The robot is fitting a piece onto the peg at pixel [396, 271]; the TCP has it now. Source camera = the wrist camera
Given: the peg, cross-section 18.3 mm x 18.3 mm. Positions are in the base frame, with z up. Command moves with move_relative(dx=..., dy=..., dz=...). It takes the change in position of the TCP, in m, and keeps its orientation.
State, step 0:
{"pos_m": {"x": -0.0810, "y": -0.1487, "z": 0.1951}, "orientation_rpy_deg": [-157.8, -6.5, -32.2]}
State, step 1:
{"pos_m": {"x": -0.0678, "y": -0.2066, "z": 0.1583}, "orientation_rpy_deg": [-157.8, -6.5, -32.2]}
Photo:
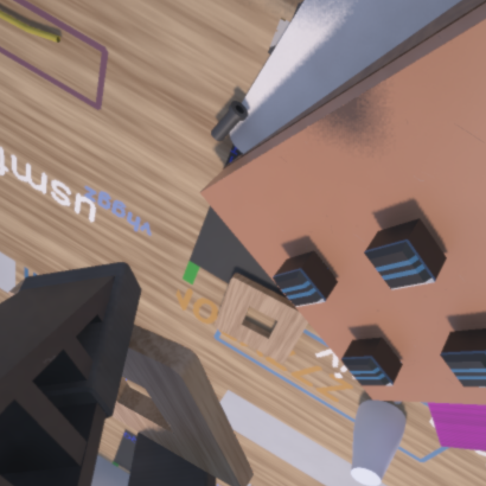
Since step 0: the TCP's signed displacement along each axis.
{"x": 0.0132, "y": -0.0579, "z": -0.0368}

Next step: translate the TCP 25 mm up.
move_relative(dx=0.0000, dy=0.0000, dz=0.0250)
